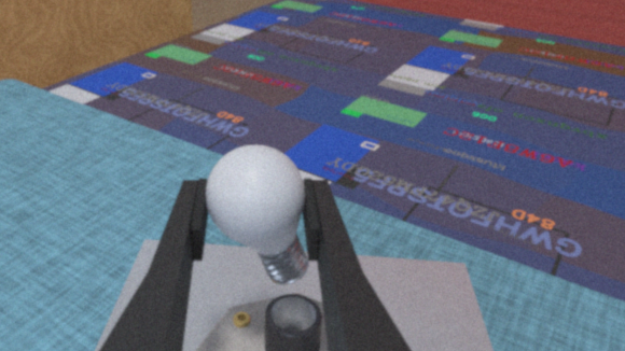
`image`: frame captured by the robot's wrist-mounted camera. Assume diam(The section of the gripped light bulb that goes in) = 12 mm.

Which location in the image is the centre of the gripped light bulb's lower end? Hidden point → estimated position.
(288, 269)

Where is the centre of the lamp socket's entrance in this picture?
(293, 313)

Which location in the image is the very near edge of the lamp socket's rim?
(292, 331)

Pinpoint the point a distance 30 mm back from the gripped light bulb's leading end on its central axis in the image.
(251, 184)

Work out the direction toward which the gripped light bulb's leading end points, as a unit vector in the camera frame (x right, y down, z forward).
[0.34, 0.83, 0.44]

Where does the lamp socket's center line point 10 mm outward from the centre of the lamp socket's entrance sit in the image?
(294, 286)

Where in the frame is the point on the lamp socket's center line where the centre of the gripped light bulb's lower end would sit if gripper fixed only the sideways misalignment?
(294, 278)

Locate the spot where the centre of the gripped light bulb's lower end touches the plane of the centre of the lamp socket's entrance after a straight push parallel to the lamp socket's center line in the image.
(287, 304)

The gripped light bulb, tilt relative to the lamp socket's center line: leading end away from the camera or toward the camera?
Away

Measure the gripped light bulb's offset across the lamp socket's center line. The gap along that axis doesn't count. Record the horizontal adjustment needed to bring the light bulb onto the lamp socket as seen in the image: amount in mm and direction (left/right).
1.7 mm right

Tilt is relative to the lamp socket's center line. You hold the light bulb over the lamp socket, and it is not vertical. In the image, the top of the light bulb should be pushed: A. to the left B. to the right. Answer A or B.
B

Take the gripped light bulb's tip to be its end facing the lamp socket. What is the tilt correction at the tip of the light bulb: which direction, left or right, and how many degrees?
Left, 20°

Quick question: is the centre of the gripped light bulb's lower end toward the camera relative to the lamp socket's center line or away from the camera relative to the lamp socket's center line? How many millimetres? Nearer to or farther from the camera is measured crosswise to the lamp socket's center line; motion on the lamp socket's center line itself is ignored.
Away, 3.3 mm

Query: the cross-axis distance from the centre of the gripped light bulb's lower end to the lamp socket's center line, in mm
3.7 mm
